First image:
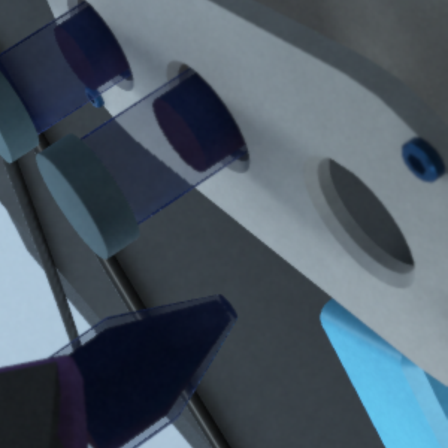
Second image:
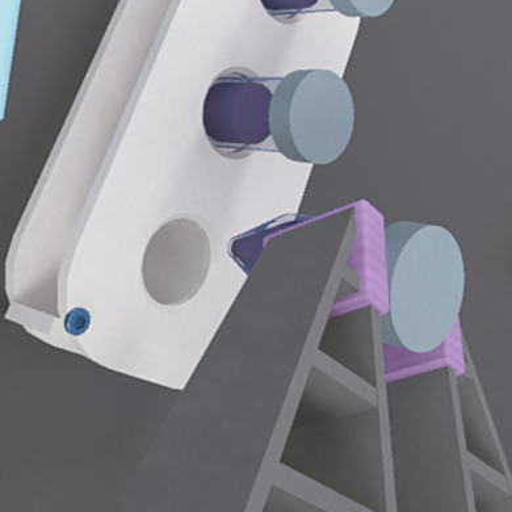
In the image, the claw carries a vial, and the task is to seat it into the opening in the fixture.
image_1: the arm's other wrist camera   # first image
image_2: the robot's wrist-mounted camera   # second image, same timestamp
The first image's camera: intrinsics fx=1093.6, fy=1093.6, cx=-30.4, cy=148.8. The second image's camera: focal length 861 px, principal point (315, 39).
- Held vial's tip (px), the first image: (228, 306)
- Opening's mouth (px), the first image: (356, 221)
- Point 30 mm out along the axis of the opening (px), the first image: (148, 364)
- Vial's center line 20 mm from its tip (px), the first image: (93, 401)
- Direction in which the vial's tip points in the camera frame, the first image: [0.83, -0.54, 0.12]
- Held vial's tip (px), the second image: (234, 246)
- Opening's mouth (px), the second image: (181, 262)
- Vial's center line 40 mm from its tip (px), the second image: (421, 286)
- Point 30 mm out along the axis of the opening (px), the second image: (295, 290)
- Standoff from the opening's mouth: 17.1 mm
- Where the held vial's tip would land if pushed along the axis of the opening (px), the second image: (173, 234)
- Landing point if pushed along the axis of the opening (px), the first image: (340, 229)
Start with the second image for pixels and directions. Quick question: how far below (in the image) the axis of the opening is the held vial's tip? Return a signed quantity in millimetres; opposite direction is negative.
-4.7
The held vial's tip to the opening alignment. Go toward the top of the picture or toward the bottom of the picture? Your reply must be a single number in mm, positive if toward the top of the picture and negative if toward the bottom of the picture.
-4.7
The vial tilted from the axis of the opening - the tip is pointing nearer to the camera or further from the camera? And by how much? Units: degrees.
0°
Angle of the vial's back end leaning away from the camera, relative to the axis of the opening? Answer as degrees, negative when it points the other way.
0
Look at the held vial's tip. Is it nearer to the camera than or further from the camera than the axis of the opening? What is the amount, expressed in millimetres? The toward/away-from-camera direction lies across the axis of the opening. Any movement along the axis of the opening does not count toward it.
Nearer, 3.6 mm
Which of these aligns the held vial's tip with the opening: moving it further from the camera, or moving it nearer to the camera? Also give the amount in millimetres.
Further, 3.6 mm
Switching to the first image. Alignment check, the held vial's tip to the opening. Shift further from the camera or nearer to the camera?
Nearer
